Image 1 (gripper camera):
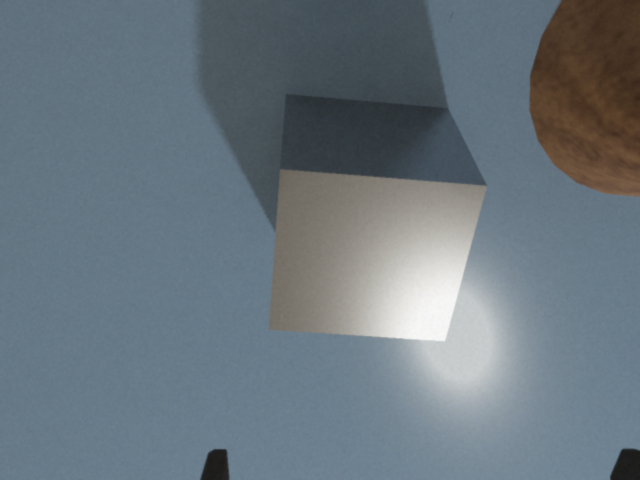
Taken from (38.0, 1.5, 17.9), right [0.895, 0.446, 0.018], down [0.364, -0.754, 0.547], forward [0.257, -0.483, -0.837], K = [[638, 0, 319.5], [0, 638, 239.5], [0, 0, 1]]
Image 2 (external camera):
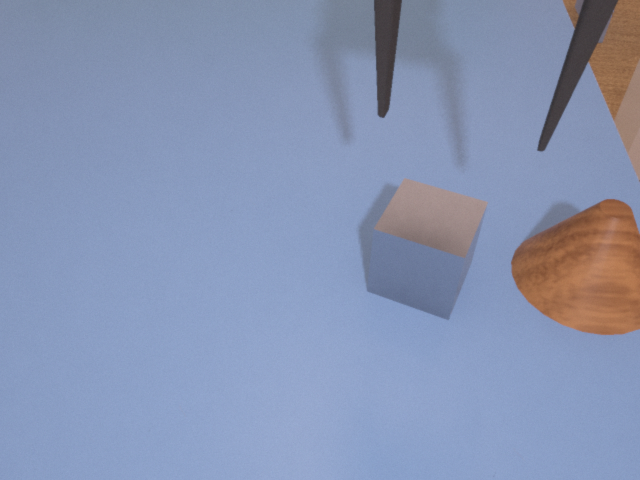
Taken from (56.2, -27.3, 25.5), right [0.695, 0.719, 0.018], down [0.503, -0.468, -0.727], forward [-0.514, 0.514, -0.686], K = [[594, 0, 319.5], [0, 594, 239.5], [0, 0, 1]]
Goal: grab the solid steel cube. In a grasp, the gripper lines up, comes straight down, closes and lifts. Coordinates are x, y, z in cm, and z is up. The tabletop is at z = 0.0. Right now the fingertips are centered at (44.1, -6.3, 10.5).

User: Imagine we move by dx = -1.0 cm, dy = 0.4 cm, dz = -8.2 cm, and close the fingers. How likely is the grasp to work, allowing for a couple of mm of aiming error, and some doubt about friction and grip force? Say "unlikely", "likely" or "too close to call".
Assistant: likely
